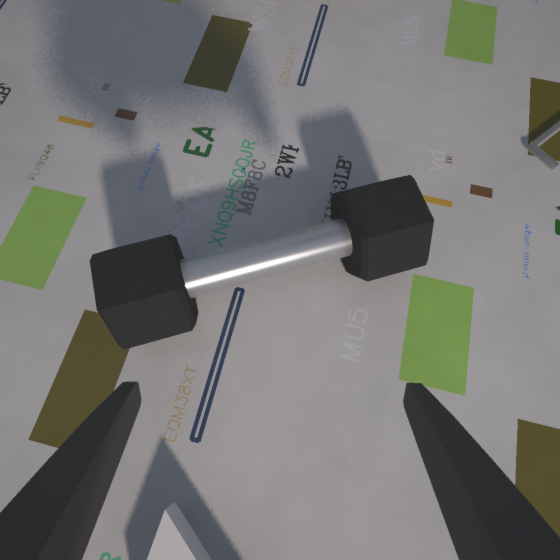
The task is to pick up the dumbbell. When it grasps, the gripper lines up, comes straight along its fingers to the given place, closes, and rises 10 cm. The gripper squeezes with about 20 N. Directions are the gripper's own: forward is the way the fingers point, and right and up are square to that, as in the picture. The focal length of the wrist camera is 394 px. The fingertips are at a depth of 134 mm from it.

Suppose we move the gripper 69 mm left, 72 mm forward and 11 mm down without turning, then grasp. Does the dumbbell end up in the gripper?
No

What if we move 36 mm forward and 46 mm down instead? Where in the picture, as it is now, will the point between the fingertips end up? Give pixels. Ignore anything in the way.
(272, 415)

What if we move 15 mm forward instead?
(273, 363)

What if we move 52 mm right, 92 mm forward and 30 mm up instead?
(374, 226)

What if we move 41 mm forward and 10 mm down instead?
(273, 345)

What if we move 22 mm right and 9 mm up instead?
(339, 371)

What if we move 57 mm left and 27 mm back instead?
(65, 458)

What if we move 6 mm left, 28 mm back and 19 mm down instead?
(253, 505)

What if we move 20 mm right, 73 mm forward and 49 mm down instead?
(309, 371)
